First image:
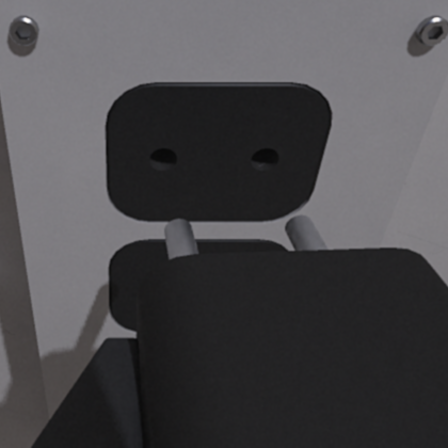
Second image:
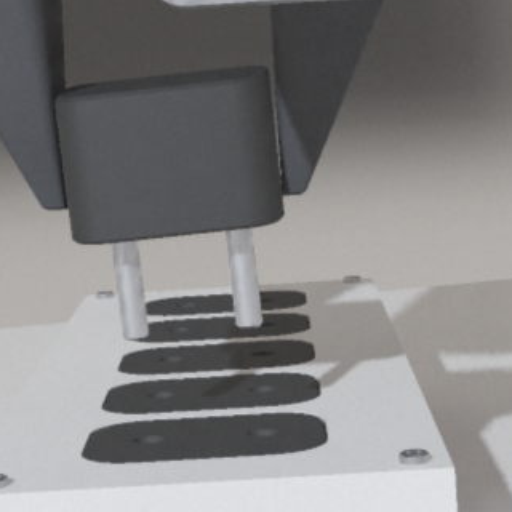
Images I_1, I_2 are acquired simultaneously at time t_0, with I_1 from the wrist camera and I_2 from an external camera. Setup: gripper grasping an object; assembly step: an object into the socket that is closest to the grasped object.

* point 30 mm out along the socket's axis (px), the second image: (193, 257)
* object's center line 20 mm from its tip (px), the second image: (179, 214)
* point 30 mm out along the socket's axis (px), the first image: (248, 290)
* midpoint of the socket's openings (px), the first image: (214, 159)
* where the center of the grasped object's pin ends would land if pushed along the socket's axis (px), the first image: (219, 159)
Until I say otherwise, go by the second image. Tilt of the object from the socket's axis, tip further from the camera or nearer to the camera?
further
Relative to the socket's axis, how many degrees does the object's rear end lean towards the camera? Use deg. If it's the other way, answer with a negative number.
+3
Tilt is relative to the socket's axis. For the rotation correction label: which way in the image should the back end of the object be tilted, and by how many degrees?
Right, 3°
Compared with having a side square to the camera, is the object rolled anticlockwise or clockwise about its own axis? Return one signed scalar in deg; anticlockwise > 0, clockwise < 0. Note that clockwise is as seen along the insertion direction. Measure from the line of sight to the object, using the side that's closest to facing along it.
-3
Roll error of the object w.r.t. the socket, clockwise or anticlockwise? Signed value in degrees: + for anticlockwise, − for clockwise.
0
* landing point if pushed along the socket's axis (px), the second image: (200, 436)
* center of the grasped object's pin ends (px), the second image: (193, 332)
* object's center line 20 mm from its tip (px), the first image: (278, 334)
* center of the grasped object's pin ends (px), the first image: (237, 225)
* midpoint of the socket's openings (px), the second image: (205, 436)
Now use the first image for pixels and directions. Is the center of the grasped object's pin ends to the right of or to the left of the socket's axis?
right
